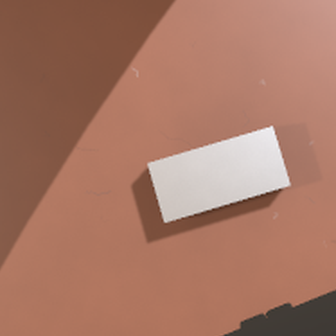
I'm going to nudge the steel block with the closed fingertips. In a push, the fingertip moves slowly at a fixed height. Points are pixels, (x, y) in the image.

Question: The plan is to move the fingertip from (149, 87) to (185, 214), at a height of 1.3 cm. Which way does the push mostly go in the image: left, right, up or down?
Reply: down

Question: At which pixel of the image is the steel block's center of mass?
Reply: (219, 173)

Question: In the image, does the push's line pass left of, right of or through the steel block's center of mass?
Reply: Left of it

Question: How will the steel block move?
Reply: It slides, and turns counterclockwise by about 55° (seen from above).
